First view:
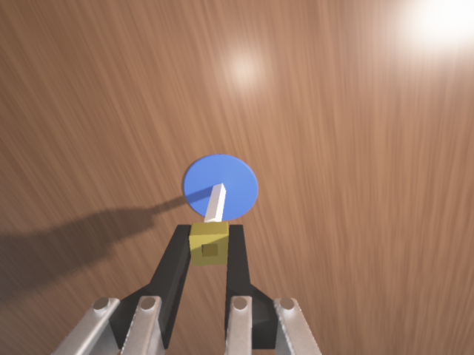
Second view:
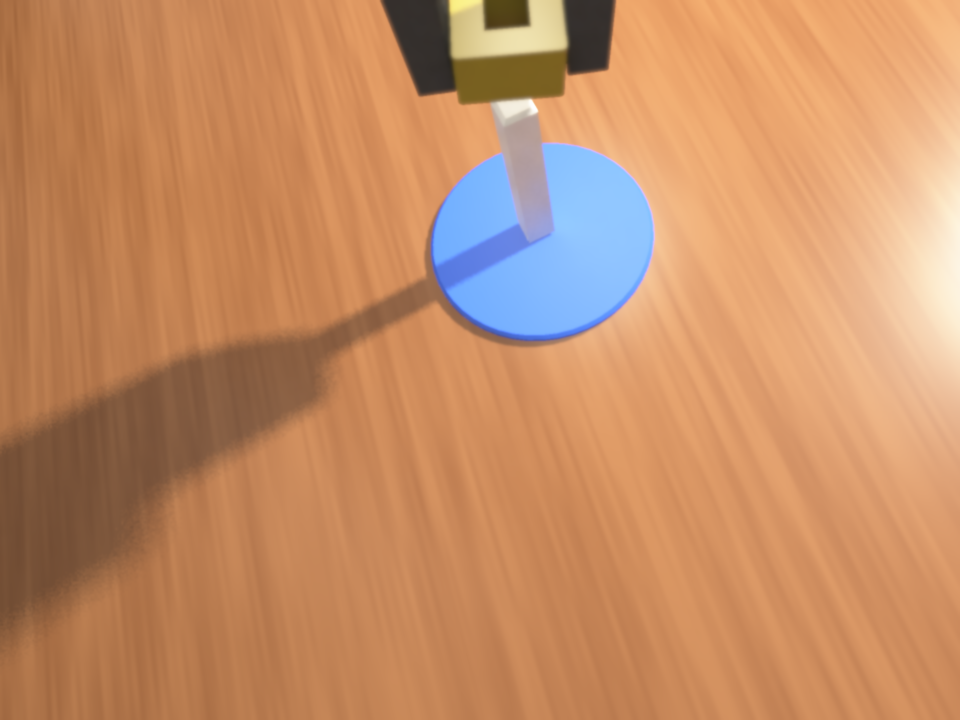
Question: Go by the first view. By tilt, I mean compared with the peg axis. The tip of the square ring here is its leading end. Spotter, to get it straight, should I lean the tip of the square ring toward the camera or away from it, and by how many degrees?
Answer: Toward the camera, 3°
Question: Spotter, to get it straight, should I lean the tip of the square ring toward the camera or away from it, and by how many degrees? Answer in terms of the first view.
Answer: Toward the camera, 3°
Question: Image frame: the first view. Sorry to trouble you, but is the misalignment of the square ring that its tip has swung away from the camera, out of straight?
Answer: Yes
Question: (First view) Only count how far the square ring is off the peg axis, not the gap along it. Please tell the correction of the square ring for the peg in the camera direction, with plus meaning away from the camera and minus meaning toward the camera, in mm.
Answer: +0.6 mm
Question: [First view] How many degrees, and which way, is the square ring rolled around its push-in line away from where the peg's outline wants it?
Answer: 20° clockwise.
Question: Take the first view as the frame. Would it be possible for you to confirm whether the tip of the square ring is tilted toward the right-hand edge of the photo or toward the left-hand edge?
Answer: It is tilted toward the left-hand edge.
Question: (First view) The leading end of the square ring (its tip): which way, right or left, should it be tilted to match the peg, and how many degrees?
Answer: Right, 5°
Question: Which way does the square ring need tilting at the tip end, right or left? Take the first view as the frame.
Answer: Right
